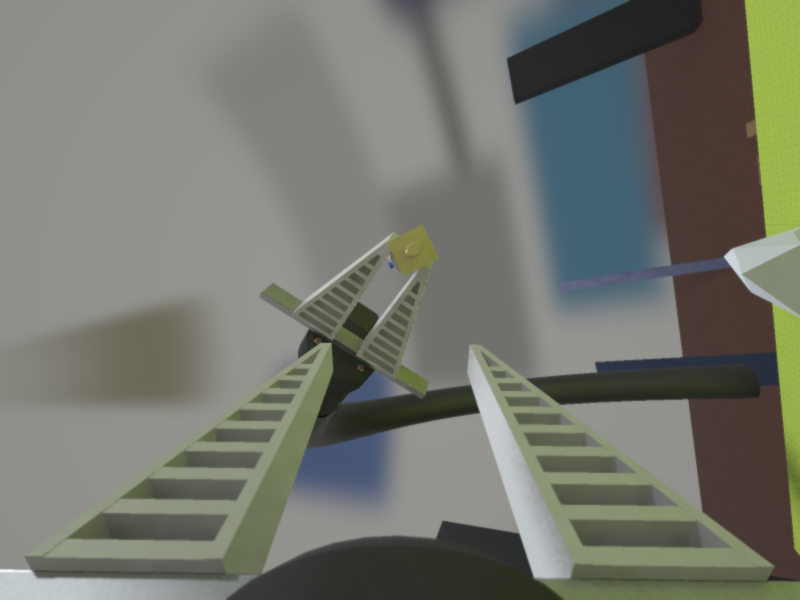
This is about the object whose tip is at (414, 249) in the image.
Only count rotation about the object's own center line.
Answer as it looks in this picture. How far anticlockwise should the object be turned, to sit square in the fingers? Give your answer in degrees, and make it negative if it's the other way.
29
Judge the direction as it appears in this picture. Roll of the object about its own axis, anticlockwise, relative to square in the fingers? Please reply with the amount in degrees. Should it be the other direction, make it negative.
-29
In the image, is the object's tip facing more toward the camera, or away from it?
Toward
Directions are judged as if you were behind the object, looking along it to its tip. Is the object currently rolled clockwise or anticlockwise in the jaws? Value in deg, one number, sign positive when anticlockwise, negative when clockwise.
29
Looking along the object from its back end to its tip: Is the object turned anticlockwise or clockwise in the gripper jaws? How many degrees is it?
Anticlockwise, 29°
